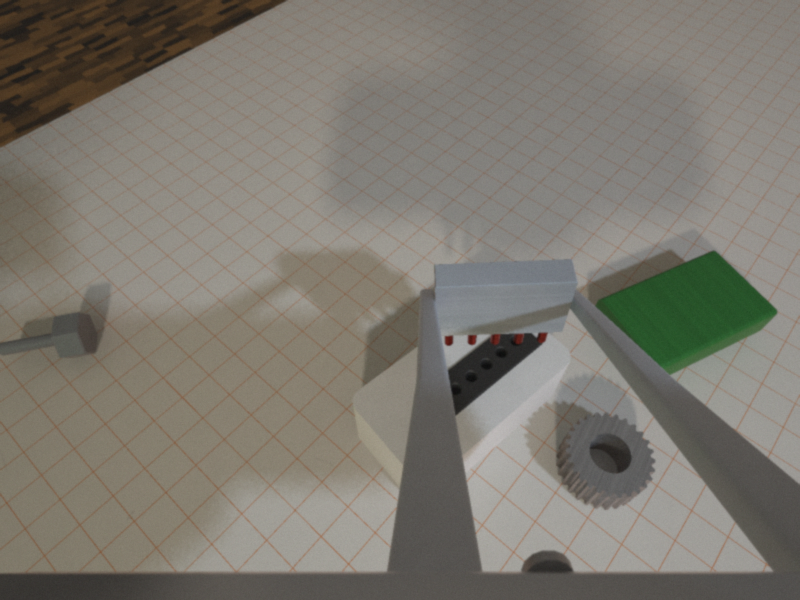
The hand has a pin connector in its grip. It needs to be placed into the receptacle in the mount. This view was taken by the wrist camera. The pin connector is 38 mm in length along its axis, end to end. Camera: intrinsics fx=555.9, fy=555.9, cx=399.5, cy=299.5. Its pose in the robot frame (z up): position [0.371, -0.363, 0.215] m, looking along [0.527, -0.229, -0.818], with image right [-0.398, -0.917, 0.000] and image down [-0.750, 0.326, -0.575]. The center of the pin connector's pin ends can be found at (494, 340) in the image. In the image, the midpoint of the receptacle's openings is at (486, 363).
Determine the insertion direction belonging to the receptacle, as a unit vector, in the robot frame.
[0.00, 0.00, -1.00]
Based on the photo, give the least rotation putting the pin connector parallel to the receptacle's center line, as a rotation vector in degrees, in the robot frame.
[3, -2, 0]
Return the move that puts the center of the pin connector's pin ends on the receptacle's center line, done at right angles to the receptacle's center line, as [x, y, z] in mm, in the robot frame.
[1.0, 0.2, 0.0]
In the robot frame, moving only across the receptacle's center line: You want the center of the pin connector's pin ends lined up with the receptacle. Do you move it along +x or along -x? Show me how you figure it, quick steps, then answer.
Move right ≈ -0.8 mm, along [-0.66, -0.75, 0.00]
Move to the far side ≈ 0.6 mm, along [0.75, -0.66, 0.00]
x: -0.8 × -0.66 + 0.6 × 0.75 = 1.0 mm
Answer: +x
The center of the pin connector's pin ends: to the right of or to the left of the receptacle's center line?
Right
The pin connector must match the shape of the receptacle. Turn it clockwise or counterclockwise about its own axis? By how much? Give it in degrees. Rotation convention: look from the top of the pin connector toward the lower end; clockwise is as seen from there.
Counterclockwise, 40°
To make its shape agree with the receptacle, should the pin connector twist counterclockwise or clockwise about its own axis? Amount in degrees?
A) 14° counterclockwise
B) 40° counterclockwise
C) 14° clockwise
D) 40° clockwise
B
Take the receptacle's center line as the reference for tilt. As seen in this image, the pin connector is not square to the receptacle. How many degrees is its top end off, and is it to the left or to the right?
4 degrees, to the left
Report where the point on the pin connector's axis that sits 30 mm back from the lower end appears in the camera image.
(502, 288)
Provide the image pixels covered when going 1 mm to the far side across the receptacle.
2.3
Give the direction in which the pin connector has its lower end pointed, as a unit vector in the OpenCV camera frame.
[0.06, 0.59, 0.80]
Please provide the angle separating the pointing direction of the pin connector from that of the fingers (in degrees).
57°
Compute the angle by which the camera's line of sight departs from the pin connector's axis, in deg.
32°
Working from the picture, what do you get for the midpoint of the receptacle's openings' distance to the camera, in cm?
21.3 cm
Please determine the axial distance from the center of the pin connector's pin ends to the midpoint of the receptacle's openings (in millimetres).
18.3 mm
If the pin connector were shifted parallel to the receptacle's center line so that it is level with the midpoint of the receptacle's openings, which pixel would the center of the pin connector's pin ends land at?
(488, 365)
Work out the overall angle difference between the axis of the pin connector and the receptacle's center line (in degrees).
4°
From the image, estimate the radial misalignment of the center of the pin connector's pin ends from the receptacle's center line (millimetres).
1.0 mm
